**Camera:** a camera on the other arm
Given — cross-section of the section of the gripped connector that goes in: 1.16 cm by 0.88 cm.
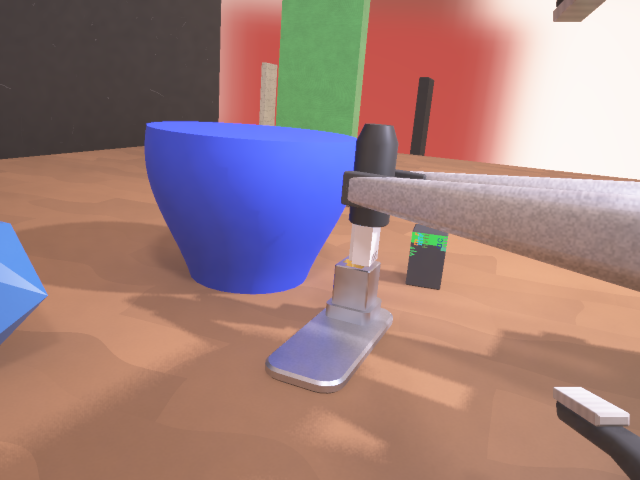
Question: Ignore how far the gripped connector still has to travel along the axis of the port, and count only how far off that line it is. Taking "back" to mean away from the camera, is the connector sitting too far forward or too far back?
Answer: too far forward
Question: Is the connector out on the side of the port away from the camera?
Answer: No
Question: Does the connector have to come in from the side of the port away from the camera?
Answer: No
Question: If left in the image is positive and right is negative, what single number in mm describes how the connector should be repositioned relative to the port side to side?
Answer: +2 mm
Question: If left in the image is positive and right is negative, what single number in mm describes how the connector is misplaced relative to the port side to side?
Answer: -2 mm
